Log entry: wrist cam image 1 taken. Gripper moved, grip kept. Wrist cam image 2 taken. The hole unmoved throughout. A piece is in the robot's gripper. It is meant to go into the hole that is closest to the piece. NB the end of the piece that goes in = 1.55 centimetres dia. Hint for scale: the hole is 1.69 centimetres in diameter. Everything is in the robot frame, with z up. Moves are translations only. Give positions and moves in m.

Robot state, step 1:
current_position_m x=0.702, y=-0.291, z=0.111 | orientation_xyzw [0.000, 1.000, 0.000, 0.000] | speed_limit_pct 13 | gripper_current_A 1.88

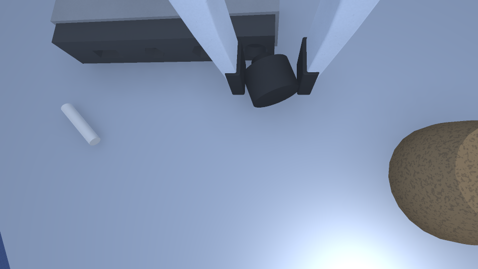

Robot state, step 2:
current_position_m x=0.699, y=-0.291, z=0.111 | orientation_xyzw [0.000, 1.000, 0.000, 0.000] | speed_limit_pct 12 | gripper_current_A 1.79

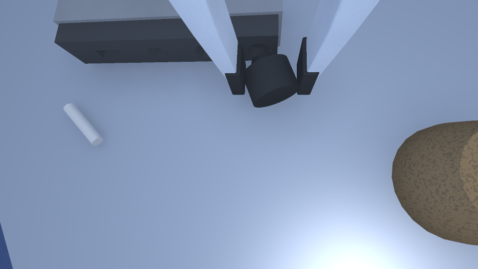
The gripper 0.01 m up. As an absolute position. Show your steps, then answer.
Now at x=0.699, y=-0.291, z=0.111
Move by x=0.000, y=0.000, z=0.010
x: 0.699 + 0.000 = 0.699
y: -0.291 + 0.000 = -0.291
z: 0.111 + 0.010 = 0.121
Answer: x=0.699, y=-0.291, z=0.121
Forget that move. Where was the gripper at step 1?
x=0.702, y=-0.291, z=0.111
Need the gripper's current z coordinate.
0.111 m
